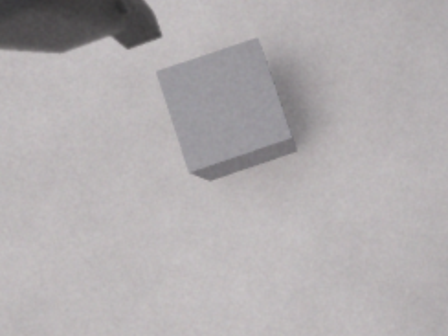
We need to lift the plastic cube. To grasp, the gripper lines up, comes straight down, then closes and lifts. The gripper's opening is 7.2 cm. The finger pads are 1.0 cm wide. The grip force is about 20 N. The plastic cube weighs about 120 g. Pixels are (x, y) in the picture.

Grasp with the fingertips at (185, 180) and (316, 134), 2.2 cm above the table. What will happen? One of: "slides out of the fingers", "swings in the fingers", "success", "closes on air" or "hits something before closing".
success
